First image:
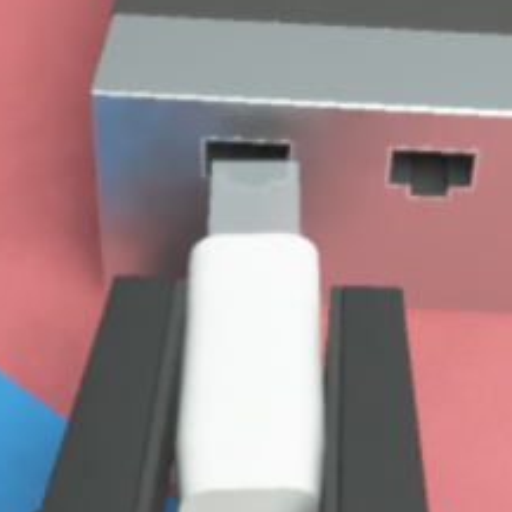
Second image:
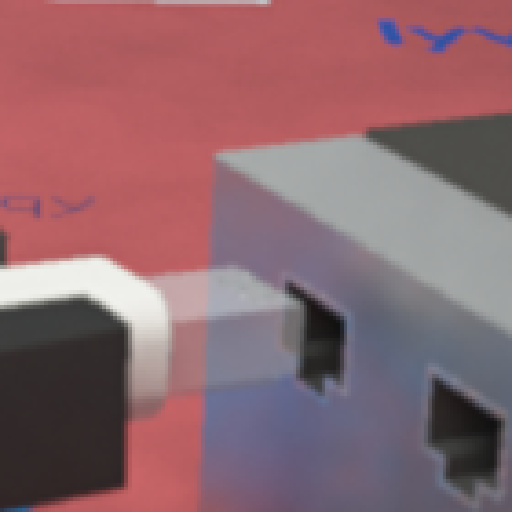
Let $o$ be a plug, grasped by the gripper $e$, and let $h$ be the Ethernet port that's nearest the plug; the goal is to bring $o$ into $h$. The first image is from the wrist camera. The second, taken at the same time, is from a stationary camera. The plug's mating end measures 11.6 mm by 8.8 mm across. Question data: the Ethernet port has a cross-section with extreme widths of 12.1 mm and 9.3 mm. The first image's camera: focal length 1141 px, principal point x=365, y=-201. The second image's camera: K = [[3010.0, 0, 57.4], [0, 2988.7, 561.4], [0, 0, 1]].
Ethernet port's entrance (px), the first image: x=247, y=159
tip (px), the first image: x=255, y=178
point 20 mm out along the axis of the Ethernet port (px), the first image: x=232, y=278
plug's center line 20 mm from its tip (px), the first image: x=253, y=300
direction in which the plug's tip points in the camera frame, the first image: [-0.07, -0.45, 0.89]
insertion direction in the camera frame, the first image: [0.00, -0.48, 0.88]
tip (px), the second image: x=268, y=319
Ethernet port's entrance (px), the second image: x=314, y=332
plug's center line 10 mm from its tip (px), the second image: x=176, y=331
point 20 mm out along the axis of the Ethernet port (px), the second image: x=123, y=360
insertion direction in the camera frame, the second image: [0.91, -0.16, 0.39]
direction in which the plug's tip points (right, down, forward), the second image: [0.87, -0.15, 0.46]
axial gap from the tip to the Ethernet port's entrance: 5.9 mm
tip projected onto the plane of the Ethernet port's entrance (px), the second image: x=324, y=311
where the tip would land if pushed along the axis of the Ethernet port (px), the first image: x=258, y=146
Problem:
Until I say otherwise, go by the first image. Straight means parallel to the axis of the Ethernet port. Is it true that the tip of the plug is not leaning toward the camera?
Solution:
Yes
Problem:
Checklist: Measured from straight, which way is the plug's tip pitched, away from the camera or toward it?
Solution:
The tip is pitched 3° away from the camera.
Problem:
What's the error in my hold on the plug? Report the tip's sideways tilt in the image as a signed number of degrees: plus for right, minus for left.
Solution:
-4°
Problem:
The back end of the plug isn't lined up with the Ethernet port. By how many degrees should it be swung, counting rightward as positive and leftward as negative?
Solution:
-4°
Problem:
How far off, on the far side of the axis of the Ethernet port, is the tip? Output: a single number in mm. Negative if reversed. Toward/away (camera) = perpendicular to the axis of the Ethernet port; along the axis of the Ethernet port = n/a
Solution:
-2.8
